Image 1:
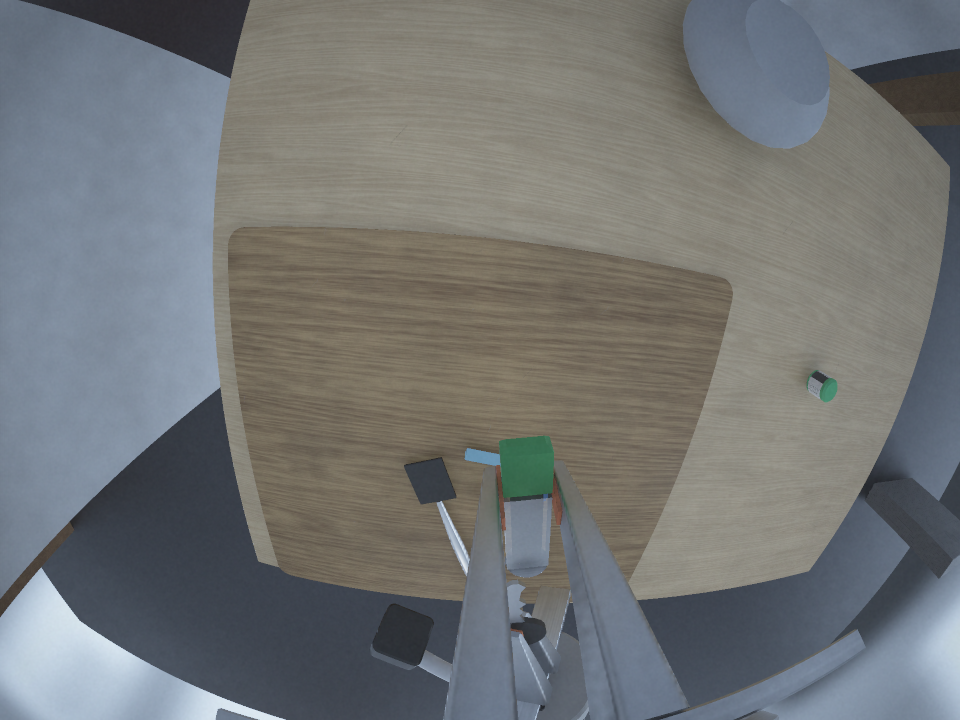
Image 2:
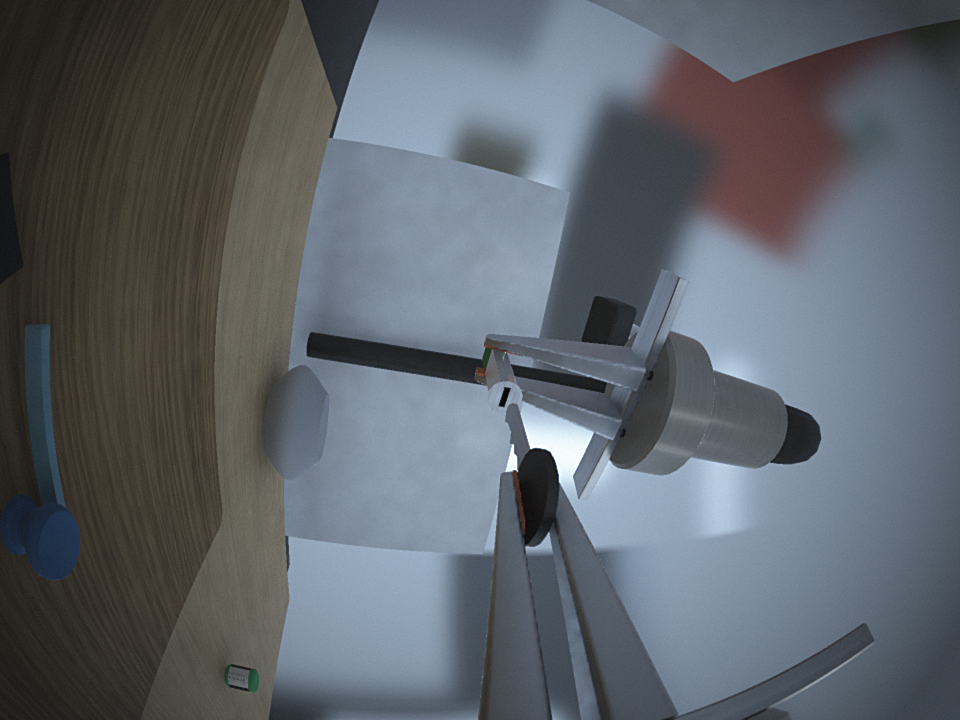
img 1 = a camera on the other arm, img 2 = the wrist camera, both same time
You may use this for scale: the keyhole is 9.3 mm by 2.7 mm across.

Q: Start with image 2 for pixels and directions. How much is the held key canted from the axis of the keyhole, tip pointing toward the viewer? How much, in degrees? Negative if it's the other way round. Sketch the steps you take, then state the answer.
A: Tip at (509, 408)
50 mm back along its center line: (535, 508)
If it were straight, that would be at (535, 508)
The difference has a component of 0.0 px away from the viewer
At about 2.47 px/mm, that's 0.0 / 2.47 = 0.0 mm
Its rear end leans asin(0.0 / 50) = 0° that way
So: 0
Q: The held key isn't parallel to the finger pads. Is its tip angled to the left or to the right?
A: left
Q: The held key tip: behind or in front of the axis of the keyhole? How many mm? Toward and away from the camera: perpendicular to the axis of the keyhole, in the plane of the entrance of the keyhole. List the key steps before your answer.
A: Image 2: tip at (509, 408), keyhole at (504, 397)
Image 1: tip at (514, 582), keyhole at (526, 559)
Let g be the gap along the axis, d the offset away from image 2's camera, and s the offset to the right in image 2
s ≈ 0.9 mm
In image 2 it looks 4.6 mm out along the axis: 0.52 g + 0.85 d = 4.6
In image 1 it looks -4.3 mm across the axis (right is positive): 0.92 d - 0.38 s = -4.3
Solving: g = 15.9 mm, d = -4.3 mm
So: in front, 4.3 mm
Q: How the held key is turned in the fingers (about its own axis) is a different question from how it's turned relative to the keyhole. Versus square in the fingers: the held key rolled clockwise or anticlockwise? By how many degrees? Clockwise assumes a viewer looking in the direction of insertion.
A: clockwise, 21°
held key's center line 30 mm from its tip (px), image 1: (515, 618)
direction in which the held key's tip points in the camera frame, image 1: [-0.08, -0.90, -0.43]
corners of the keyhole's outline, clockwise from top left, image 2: (504, 386), (511, 388), (504, 407), (498, 406)
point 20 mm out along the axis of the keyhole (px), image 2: (511, 425)
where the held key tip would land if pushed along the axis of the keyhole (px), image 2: (504, 387)
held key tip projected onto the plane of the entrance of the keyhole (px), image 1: (513, 557)
